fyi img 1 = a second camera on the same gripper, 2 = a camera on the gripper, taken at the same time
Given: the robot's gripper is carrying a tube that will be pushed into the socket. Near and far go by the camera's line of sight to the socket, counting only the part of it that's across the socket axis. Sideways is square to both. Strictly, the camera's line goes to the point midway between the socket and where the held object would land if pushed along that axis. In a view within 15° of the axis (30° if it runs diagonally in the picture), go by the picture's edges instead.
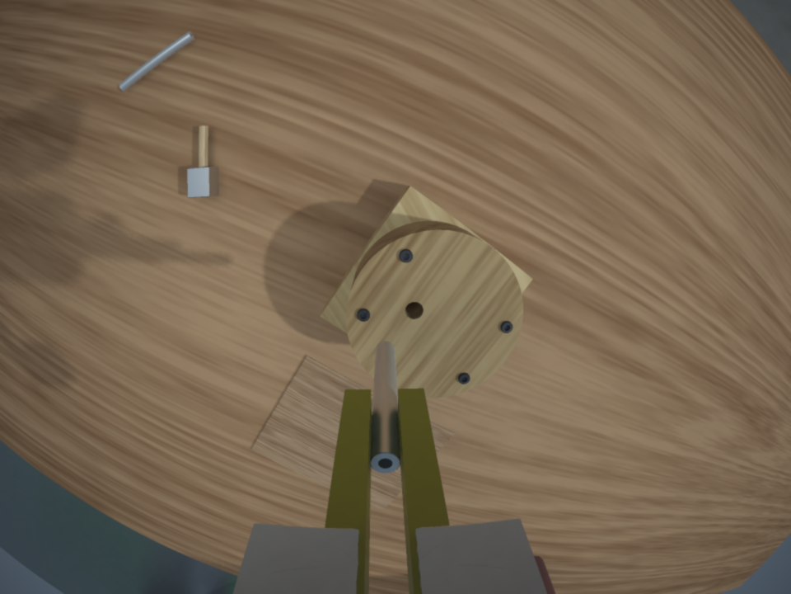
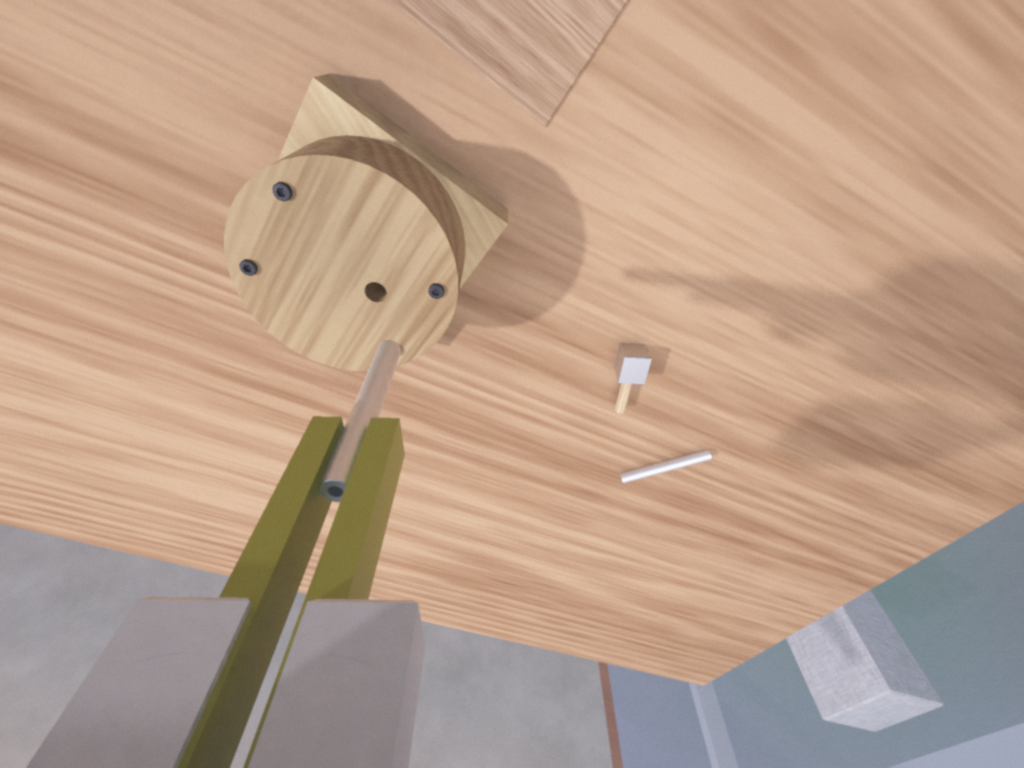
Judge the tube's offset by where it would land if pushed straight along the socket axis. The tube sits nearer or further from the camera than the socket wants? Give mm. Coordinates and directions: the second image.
Nearer, 6 mm.

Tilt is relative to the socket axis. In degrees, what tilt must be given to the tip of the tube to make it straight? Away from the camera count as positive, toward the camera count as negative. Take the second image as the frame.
-1.7°

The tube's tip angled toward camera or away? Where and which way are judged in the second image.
away

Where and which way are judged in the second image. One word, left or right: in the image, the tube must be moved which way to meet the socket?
left
